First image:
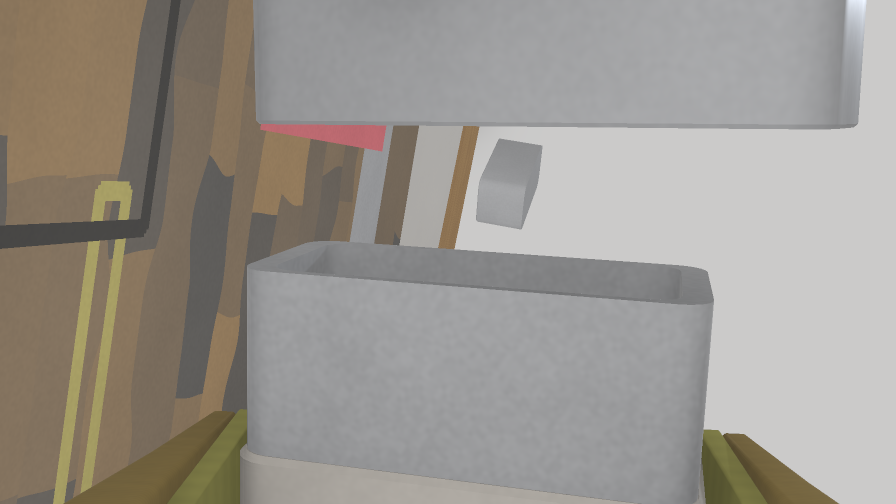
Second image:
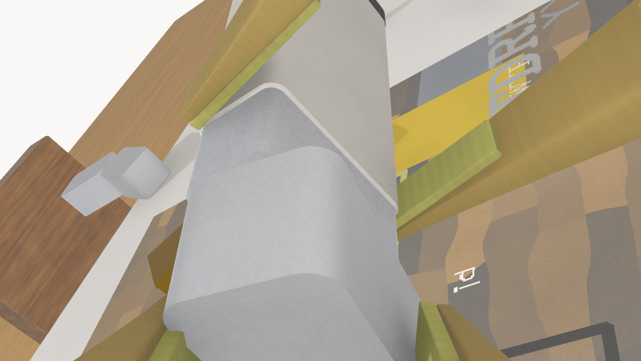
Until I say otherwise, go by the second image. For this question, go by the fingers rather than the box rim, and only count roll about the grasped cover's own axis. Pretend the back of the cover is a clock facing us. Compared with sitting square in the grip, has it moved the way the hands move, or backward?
It has moved backward, 26°.
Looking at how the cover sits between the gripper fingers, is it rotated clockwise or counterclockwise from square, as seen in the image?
Counterclockwise
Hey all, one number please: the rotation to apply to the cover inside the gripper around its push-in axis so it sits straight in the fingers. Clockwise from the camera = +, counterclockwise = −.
26°
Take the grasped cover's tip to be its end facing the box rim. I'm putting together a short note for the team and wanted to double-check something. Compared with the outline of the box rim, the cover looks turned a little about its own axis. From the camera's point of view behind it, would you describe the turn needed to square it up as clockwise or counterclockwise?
Counterclockwise
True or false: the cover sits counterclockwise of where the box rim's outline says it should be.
False.
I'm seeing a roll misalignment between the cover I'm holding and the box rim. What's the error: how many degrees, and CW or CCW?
14° CW
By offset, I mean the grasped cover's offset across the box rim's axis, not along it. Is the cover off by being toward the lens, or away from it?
Toward the lens, 12 mm.
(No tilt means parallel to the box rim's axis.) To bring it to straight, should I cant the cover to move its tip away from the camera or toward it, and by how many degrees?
Tip away from the camera, 2°
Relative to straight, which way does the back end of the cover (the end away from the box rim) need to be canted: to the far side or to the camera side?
Camera side
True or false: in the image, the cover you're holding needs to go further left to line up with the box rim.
True
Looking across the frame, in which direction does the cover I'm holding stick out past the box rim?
To the right.
